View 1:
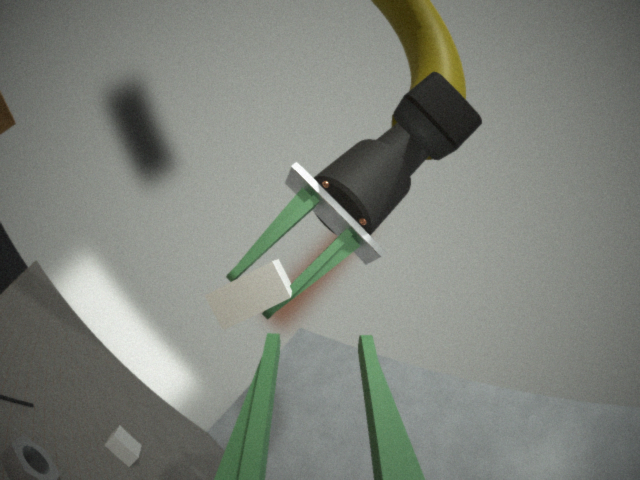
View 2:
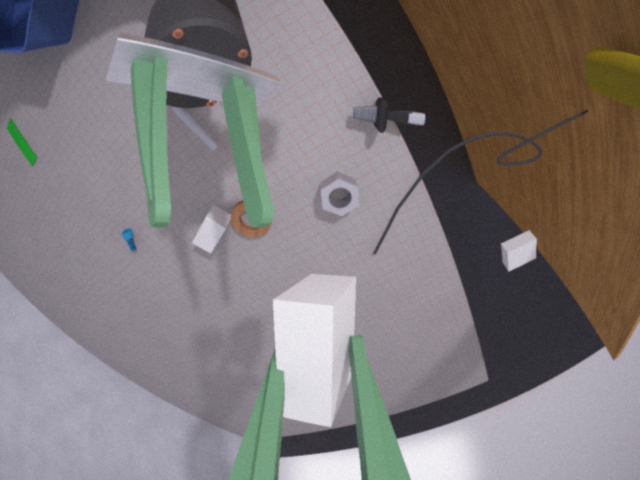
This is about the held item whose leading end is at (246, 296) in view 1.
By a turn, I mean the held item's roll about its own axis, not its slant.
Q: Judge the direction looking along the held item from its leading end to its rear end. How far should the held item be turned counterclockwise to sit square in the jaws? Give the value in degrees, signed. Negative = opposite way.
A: 18
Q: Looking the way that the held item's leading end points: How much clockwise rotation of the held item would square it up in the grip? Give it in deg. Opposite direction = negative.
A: 18
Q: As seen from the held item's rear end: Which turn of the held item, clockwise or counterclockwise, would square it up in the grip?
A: Clockwise
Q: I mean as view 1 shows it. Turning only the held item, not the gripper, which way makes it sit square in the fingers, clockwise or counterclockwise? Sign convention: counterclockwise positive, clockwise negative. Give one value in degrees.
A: 18
